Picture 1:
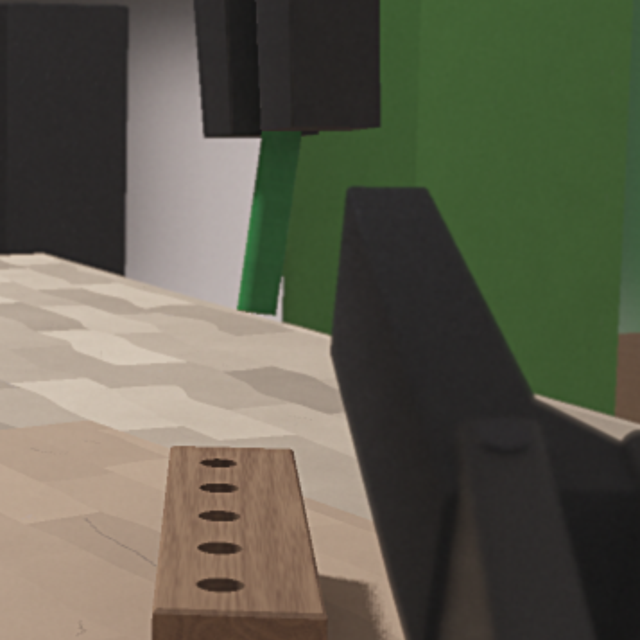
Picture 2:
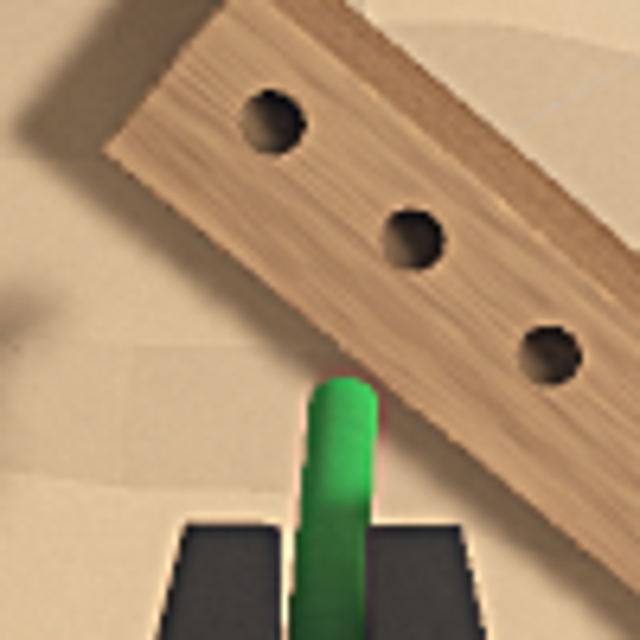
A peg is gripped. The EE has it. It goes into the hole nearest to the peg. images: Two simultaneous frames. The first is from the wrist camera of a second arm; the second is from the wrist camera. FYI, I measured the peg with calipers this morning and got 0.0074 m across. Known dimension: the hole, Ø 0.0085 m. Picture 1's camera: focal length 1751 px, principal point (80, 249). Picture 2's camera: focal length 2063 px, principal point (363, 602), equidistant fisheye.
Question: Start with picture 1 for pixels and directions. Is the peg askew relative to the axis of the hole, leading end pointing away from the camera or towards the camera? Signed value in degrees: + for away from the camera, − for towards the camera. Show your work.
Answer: If it were straight, the peg would be seen about 82° from end-on
It's seen about 93° from end-on
Its back end leans 93 - 82 = 11° away from the camera, so its leading end points towards the camera
Final answer: -11

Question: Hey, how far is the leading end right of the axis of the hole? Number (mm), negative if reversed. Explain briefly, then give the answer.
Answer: Leading end at (256, 312), hole at (219, 548)
Gap along the axis ≈ 44.6 mm
Pushed straight in, it lands at (251, 548)
Its miss has a component of 31.6 px right
Scale that way ≈ 5.35 px/mm
Offset = 31.6 / 5.35 = 5.9 mm
Final answer: 5.9

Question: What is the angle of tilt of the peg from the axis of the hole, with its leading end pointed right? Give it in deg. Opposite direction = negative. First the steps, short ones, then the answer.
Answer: Leading end at (256, 312)
30 mm back along its center line: (278, 153)
If it were straight, that would be at (259, 150)
The difference has a component of 19.6 px right
At about 5.44 px/mm, that's 19.6 / 5.44 = 3.6 mm
Its back end leans asin(3.6 / 30) = 7° that way, so its leading end points left
Final answer: -7
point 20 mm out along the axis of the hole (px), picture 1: (221, 443)
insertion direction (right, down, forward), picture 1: [-0.01, 0.99, 0.11]
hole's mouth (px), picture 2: (412, 240)
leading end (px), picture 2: (342, 405)
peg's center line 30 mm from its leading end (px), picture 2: (329, 584)
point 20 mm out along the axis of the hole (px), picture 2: (398, 291)
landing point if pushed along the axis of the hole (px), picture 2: (384, 274)

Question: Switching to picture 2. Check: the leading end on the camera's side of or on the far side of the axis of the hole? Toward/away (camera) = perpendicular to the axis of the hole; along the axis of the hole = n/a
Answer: far side

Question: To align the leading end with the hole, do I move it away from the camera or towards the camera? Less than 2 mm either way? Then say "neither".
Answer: towards
